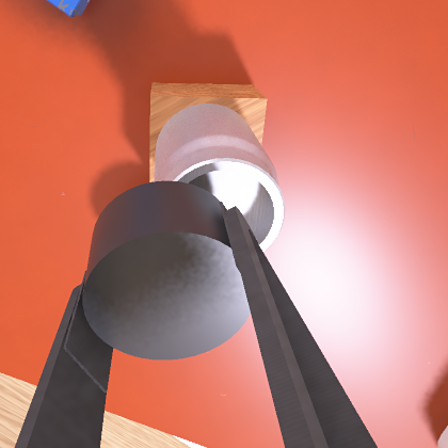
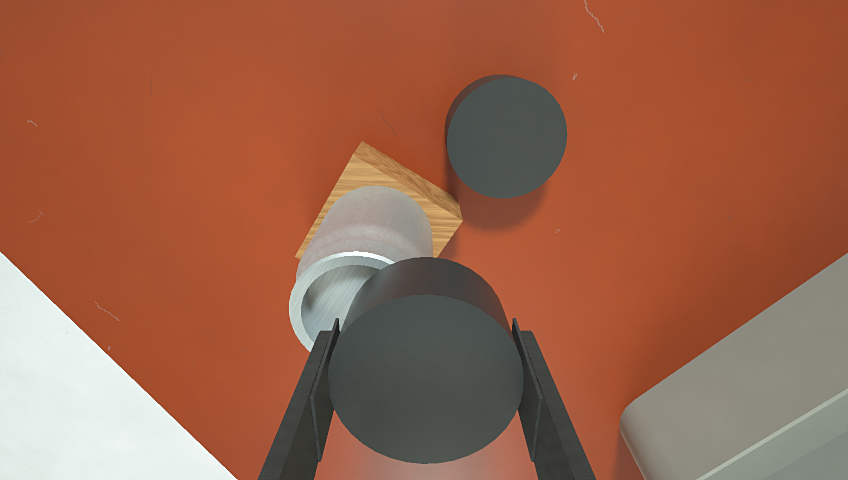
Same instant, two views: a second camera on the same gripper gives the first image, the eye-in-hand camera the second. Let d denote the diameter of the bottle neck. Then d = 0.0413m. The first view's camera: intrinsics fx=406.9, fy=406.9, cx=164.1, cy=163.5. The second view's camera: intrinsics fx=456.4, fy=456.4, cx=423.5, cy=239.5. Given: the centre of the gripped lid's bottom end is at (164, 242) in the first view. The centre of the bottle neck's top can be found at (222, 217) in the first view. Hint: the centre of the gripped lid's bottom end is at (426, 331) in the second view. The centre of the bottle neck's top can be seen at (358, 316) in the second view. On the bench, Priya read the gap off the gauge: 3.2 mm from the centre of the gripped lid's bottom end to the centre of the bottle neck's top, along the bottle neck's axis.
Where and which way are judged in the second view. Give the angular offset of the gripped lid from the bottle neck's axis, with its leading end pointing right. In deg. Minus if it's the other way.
1.3

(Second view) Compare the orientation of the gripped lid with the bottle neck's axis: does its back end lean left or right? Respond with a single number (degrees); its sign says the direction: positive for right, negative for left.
-1.3

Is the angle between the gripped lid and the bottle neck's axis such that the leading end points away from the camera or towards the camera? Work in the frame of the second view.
Away

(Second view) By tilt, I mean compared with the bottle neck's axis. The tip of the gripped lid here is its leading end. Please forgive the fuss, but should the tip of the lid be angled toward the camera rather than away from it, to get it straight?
Yes

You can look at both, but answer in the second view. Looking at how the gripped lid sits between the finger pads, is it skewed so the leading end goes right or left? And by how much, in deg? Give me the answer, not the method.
0.7° right

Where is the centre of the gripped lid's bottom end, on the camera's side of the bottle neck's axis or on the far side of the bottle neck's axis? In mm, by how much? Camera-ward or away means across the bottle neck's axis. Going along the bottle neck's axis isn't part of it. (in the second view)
0.7 mm to the far side

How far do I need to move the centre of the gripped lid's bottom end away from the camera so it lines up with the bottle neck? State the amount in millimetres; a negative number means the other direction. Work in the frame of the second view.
-0.7
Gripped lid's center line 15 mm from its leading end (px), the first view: (167, 274)
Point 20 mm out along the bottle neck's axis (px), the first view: (231, 253)
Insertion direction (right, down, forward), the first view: [0.00, -0.39, 0.92]
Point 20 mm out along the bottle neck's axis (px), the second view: (347, 358)
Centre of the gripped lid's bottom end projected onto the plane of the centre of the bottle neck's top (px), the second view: (426, 325)
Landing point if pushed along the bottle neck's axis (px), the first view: (164, 237)
